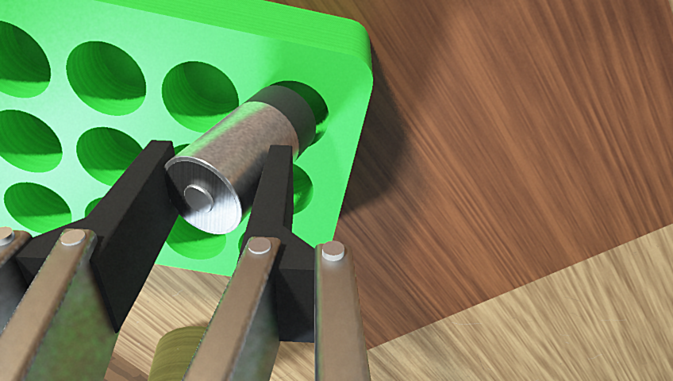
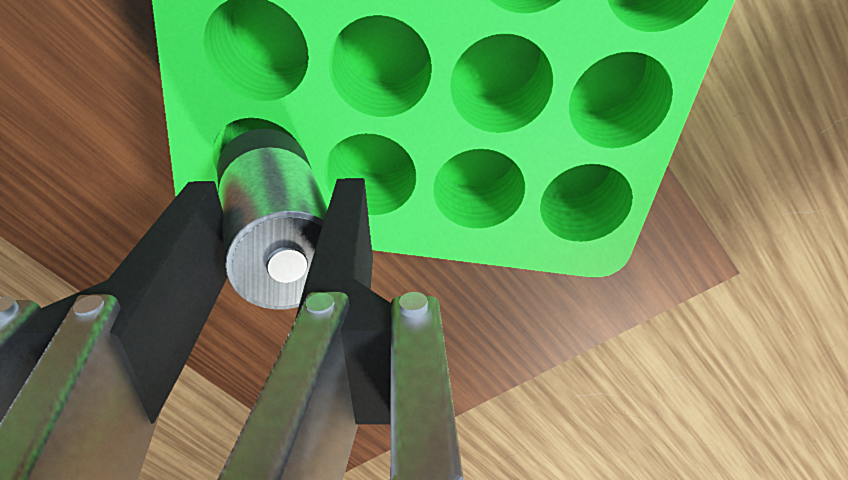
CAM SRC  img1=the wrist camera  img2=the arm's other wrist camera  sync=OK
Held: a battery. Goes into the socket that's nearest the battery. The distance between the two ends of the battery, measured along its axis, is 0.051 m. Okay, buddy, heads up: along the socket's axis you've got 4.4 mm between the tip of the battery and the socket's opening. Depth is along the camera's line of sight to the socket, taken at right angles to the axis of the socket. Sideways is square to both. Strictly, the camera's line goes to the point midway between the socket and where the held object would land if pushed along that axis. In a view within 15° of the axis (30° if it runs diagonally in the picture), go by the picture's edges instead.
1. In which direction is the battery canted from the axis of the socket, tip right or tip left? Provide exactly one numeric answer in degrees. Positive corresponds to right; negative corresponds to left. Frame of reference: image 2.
-16

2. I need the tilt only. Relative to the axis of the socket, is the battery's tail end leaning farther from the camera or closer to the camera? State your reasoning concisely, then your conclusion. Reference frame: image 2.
Tip at (264, 170)
50 mm back along its center line: (286, 263)
If it were straight, that would be at (207, 278)
The difference has a component of 38.2 px closer to the camera
At about 3.45 px/mm, that's 38.2 / 3.45 = 11.1 mm
Its tail end leans asin(11.1 / 50) = 13° that way, so its tip points farther from the camera
=> closer
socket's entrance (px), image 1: (291, 116)
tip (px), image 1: (283, 119)
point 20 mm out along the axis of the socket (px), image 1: (284, 143)
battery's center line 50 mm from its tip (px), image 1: (200, 197)
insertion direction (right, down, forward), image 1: [0.03, -0.57, 0.82]
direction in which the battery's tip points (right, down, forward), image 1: [0.38, -0.54, 0.75]
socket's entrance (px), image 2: (259, 161)
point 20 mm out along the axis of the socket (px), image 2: (240, 195)
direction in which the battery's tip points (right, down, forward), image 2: [-0.32, -0.50, 0.80]
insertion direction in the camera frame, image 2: [0.03, -0.57, 0.82]
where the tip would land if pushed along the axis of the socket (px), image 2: (267, 163)
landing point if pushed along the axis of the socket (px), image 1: (284, 114)
